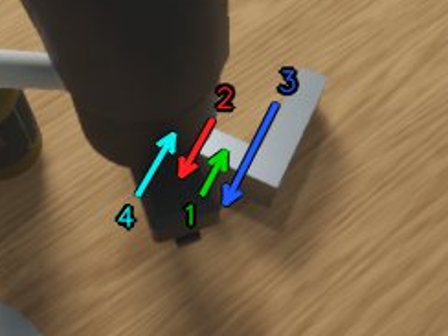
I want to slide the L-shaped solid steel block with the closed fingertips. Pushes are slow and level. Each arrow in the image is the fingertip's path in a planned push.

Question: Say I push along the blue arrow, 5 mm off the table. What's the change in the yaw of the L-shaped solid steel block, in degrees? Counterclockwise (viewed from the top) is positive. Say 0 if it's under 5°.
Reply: 0
